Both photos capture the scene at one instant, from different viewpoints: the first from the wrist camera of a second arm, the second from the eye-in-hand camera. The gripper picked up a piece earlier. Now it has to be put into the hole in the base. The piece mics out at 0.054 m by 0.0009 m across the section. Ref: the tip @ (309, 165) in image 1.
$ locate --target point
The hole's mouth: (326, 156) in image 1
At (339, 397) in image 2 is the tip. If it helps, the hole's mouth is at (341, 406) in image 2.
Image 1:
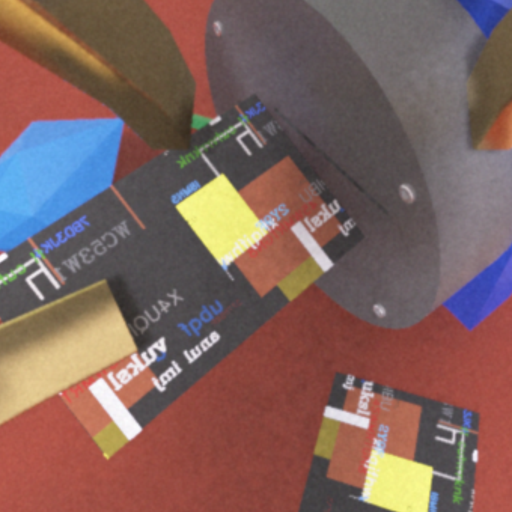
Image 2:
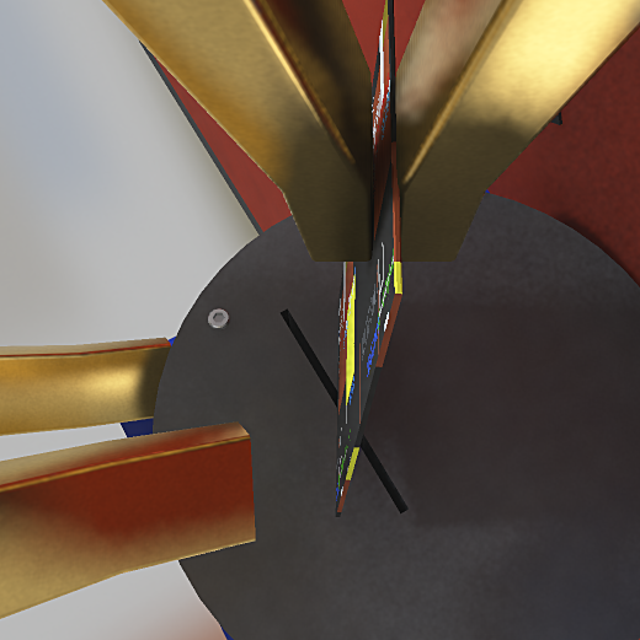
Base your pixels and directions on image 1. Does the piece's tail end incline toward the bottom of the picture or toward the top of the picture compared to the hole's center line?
Down
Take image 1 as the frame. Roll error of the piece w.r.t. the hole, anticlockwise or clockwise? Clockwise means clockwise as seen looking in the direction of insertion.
Clockwise
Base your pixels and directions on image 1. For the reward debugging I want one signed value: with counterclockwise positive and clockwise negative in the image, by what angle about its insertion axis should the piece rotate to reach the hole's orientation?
31°
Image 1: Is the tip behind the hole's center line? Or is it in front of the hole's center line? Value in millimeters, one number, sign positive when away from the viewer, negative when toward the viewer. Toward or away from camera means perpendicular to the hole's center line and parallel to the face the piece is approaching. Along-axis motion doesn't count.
0
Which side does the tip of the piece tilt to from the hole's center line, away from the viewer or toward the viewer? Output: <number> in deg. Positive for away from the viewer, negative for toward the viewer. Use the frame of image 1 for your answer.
-4
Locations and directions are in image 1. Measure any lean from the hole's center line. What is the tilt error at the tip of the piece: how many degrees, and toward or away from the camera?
4° toward the camera
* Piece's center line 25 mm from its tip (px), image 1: (243, 215)
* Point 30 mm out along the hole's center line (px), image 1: (242, 202)
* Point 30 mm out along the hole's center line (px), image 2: (342, 360)
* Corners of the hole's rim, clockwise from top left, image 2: (280, 313), (288, 309), (408, 507), (400, 512)
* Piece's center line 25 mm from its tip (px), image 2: (350, 342)
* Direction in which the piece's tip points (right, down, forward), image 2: [-0.13, 0.52, 0.85]
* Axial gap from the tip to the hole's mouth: 6 mm
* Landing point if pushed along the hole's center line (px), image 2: (339, 406)
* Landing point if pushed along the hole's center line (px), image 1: (326, 156)
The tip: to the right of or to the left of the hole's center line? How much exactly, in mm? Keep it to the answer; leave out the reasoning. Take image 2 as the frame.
0 mm
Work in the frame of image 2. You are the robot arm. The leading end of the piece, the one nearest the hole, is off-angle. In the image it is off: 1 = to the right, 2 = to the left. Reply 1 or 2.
2
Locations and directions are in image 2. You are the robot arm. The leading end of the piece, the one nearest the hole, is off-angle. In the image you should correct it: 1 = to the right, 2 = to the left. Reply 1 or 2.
1
